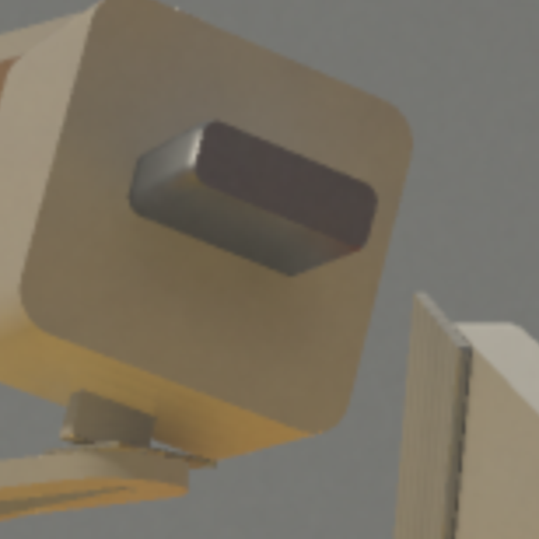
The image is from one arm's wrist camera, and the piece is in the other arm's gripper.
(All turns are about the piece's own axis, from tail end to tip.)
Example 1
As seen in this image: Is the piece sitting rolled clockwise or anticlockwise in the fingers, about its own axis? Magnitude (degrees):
clockwise, 13 degrees
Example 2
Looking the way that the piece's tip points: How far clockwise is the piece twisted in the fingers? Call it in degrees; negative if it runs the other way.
-13
